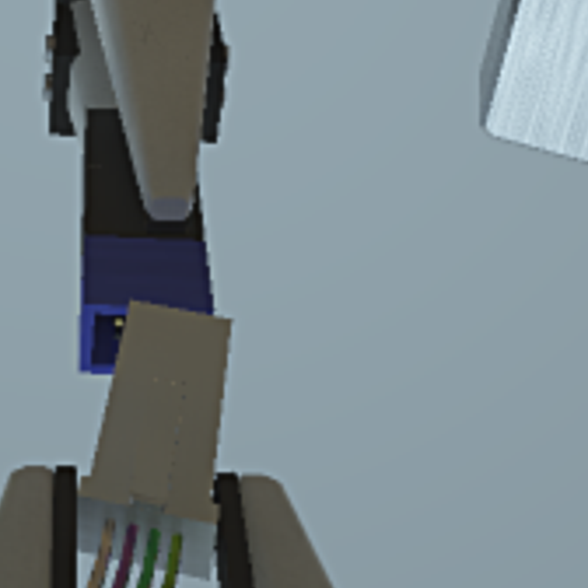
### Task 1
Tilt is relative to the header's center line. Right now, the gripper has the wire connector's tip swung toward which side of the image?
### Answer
Right

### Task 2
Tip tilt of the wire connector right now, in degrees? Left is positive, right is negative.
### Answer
-11°

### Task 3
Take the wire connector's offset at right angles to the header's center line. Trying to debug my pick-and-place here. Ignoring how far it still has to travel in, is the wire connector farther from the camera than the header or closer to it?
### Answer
Closer

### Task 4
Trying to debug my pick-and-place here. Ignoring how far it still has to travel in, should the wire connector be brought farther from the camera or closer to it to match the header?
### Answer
Farther

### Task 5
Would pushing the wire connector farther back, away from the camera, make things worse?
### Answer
No

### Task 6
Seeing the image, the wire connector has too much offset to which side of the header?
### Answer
The right

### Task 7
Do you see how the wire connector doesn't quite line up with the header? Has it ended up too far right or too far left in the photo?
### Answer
It's ended up too far right.

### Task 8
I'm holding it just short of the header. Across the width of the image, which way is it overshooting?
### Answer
To the right.
